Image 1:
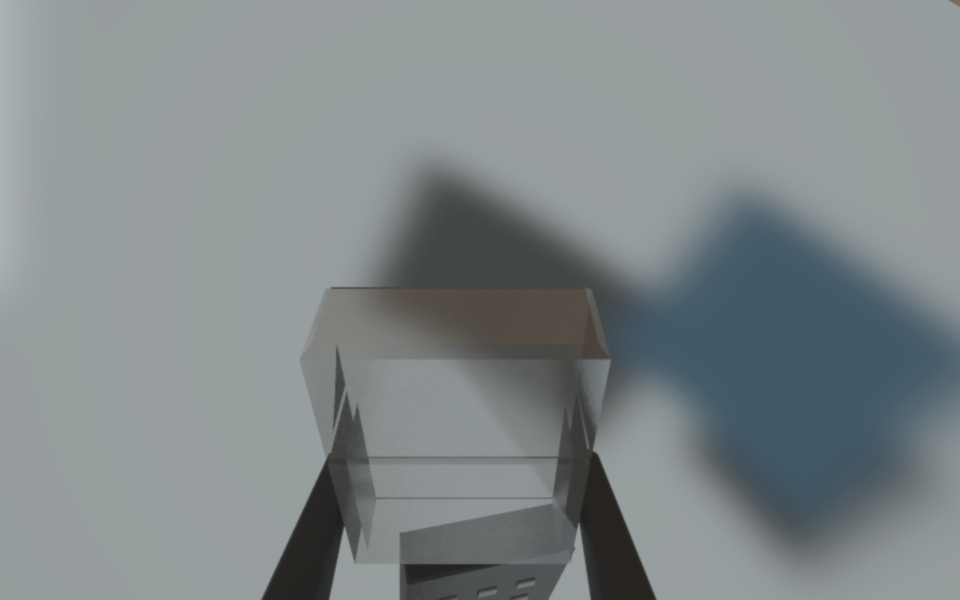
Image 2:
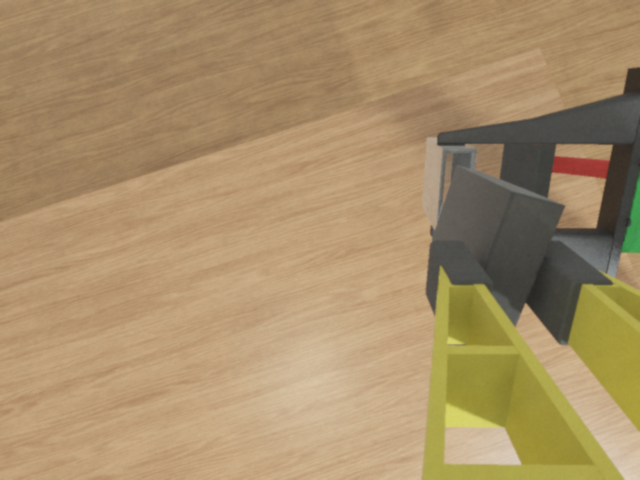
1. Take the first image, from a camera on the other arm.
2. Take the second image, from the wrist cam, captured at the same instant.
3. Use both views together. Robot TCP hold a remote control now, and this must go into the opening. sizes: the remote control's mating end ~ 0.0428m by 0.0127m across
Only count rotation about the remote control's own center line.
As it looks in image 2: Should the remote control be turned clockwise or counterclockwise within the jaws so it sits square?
counterclockwise
